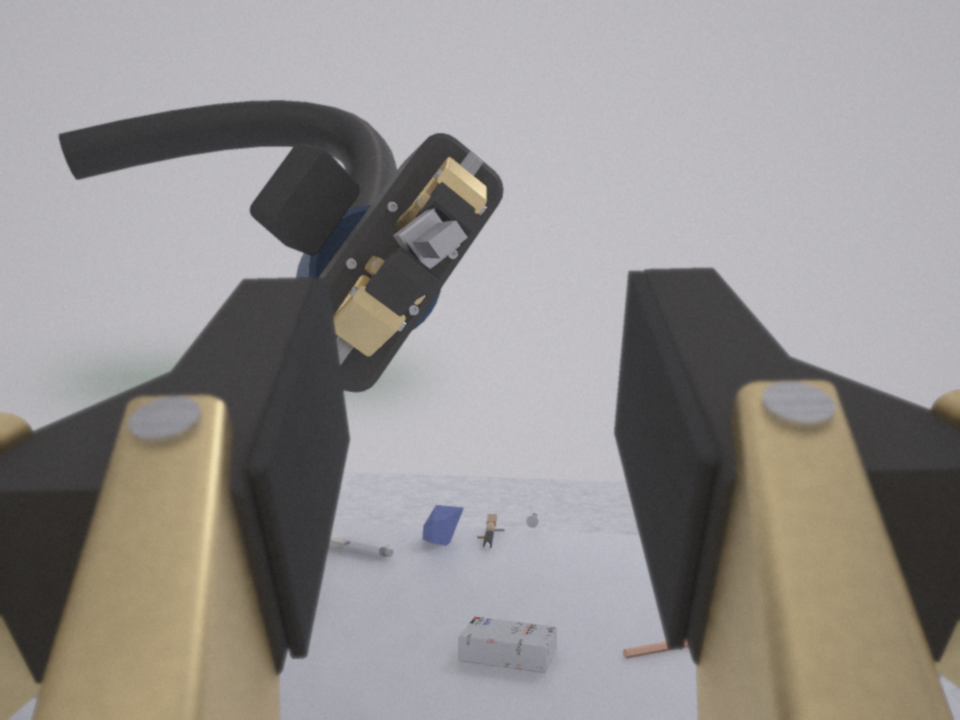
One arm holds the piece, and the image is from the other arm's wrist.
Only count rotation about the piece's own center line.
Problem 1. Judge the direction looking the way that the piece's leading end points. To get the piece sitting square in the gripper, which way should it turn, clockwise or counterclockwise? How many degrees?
Clockwise, 16 deg
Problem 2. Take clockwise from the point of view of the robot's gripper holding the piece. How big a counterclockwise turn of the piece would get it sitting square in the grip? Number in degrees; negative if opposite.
-16
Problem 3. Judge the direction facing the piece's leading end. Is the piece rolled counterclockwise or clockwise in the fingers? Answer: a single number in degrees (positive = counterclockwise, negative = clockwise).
-16
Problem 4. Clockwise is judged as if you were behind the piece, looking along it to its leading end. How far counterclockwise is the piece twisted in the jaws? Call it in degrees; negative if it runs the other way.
16
